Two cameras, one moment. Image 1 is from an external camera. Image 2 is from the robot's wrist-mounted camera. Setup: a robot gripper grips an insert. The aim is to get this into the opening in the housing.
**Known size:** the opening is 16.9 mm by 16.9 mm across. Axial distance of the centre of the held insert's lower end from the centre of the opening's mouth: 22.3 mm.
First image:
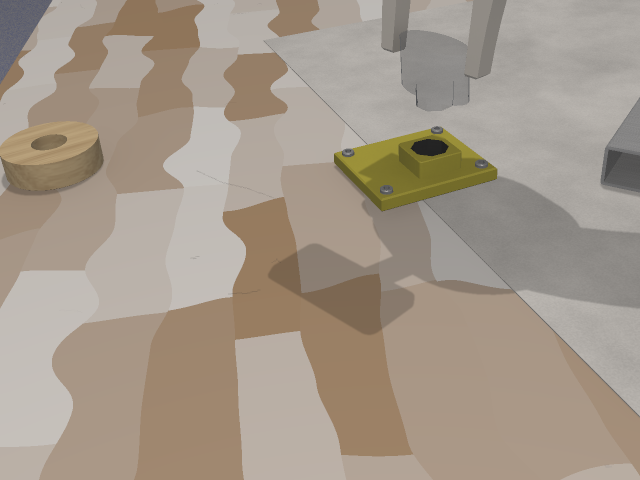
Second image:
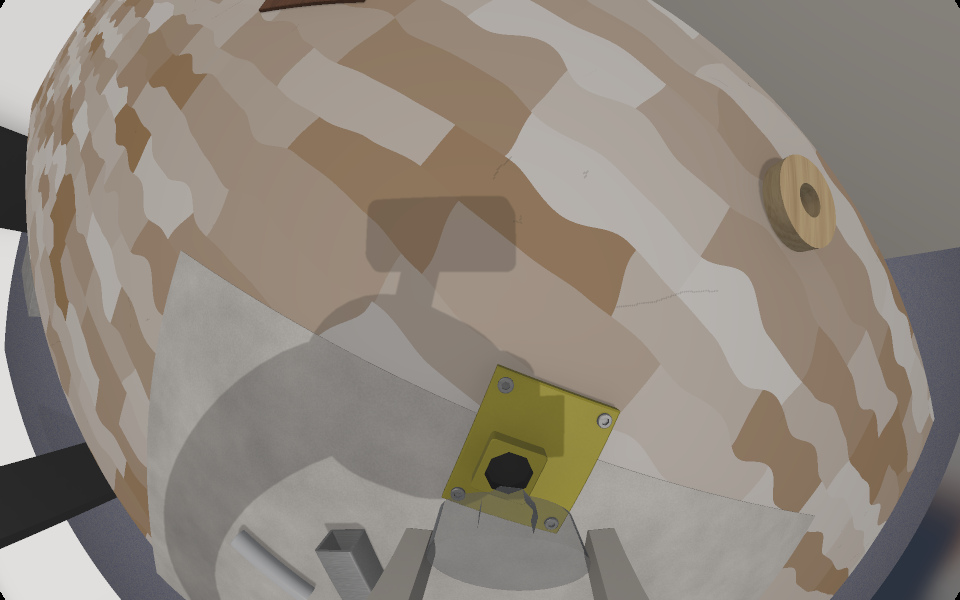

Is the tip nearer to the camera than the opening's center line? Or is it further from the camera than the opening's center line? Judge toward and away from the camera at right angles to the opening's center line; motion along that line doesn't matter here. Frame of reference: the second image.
Further

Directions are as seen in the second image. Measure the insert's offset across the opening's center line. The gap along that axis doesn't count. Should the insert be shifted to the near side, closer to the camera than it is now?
Yes

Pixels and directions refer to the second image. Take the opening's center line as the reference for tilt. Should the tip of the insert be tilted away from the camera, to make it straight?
No

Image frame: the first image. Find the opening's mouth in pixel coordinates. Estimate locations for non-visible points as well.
(429, 147)

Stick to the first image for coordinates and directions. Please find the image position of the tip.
(434, 103)

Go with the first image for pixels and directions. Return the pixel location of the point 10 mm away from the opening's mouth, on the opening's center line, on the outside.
(429, 128)

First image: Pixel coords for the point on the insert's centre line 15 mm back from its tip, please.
(434, 73)

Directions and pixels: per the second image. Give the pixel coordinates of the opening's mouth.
(508, 473)

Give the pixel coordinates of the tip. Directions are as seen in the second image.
(506, 508)

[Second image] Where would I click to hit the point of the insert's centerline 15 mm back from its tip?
(508, 533)

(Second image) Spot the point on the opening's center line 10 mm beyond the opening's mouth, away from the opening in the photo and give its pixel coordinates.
(509, 486)

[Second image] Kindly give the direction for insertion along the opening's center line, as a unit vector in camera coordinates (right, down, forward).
[0.05, 0.03, 1.00]

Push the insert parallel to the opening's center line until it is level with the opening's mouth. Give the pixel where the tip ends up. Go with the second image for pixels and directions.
(505, 477)

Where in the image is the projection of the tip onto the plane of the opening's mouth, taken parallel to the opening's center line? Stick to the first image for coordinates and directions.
(434, 146)

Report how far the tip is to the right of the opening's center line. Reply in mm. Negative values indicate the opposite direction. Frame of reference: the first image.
2.1

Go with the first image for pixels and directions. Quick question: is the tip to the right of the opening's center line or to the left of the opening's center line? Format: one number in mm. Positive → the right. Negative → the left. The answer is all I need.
2.1
